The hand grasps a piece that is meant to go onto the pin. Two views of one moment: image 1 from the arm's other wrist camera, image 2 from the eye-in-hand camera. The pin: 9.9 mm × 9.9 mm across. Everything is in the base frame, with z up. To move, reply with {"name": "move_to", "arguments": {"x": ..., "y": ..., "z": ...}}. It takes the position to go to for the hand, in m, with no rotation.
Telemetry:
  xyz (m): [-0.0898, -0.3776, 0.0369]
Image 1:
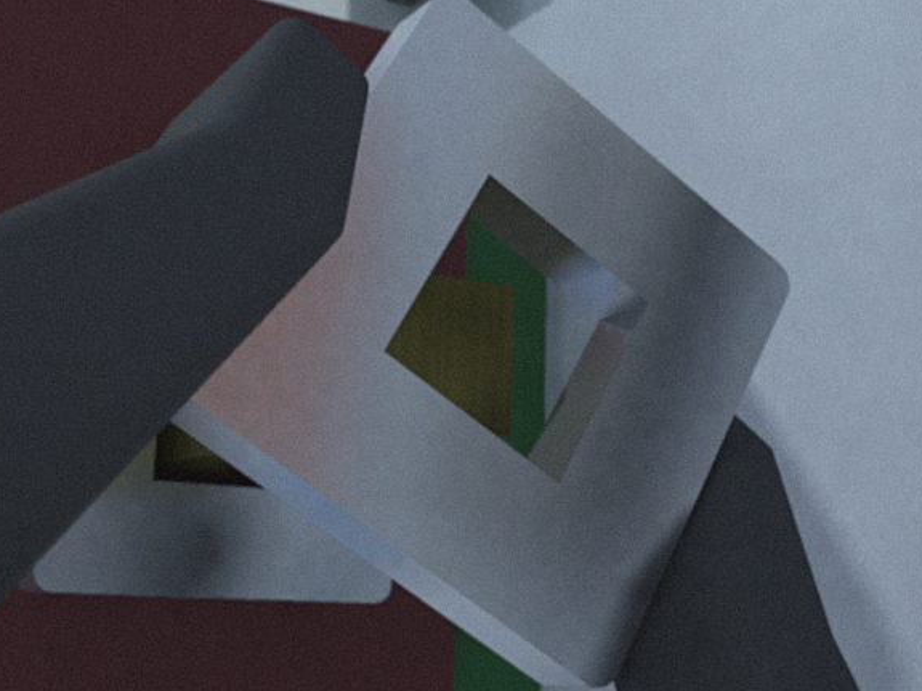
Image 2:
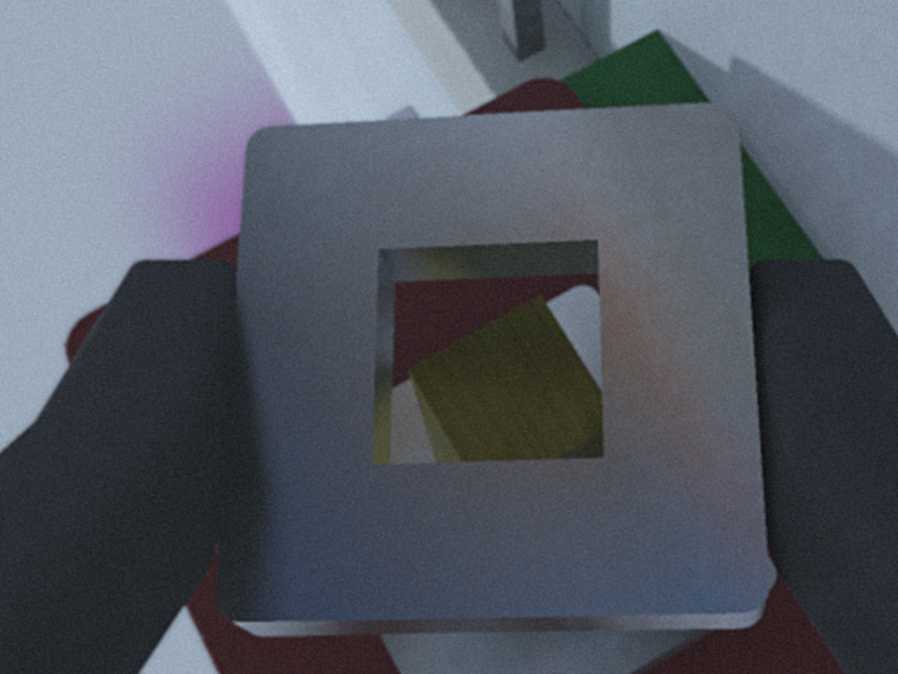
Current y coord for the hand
-0.3776
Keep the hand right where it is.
{"name": "move_to", "arguments": {"x": -0.0898, "y": -0.3776, "z": 0.0369}}
